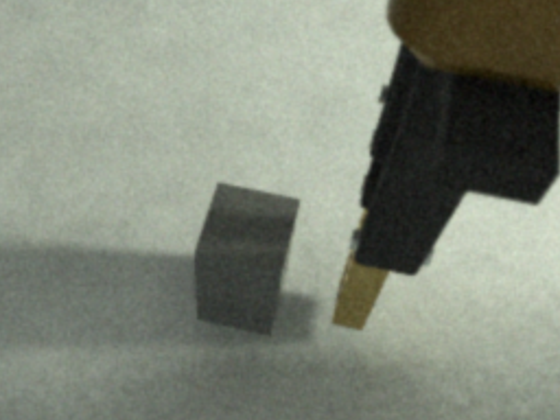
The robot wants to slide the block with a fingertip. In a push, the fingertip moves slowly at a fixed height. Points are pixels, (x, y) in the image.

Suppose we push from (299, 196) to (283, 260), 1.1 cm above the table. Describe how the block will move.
It slides, and turns clockwise by about 25° (seen from above).
